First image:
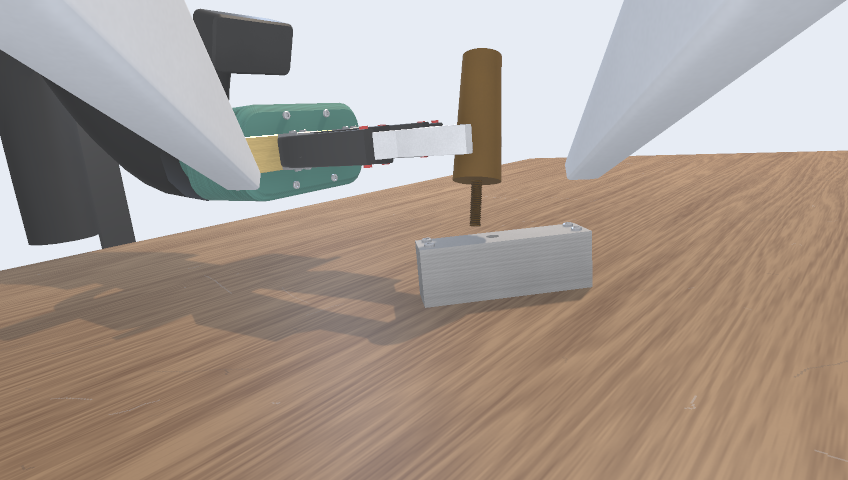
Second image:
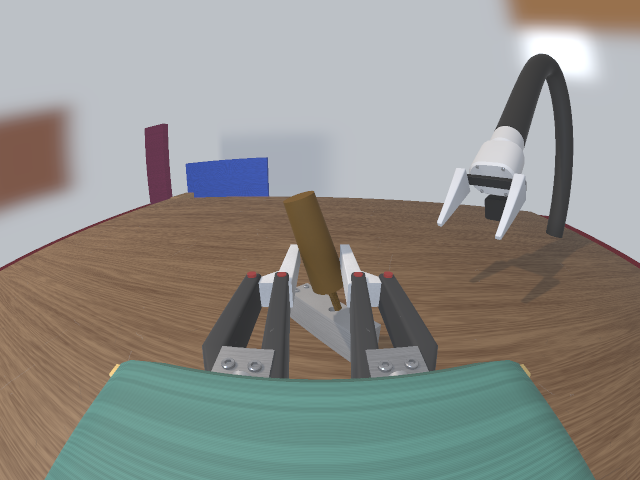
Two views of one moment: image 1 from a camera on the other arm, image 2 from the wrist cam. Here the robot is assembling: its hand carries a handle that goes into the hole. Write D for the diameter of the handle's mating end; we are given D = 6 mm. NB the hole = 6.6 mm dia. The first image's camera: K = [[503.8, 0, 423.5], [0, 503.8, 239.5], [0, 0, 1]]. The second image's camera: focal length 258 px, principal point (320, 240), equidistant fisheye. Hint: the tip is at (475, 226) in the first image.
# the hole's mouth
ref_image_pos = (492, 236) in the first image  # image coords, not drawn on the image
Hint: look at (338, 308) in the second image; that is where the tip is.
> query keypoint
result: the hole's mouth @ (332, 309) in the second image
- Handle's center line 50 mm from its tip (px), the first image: (479, 128)
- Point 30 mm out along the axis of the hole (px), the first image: (489, 177)
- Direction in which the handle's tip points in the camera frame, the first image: [-0.05, 1.00, -0.05]
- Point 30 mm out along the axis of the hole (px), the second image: (333, 275)
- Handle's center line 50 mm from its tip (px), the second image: (317, 250)
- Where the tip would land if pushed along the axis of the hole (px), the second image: (337, 315)
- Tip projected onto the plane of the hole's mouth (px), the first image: (475, 237)

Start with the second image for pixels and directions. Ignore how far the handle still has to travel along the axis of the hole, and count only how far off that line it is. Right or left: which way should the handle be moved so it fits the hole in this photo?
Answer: left

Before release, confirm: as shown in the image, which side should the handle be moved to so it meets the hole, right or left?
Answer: Left

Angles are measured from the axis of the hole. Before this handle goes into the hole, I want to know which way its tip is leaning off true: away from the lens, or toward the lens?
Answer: Away from the lens

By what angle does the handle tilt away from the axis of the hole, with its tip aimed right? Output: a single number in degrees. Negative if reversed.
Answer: 17

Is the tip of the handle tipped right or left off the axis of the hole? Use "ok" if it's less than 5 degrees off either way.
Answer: Right

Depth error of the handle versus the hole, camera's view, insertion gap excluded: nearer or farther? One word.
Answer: nearer

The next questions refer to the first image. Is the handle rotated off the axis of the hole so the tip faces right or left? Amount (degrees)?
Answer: Left, 6 degrees

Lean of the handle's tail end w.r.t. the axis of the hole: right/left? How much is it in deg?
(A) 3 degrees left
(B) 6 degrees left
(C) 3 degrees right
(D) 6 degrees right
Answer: D
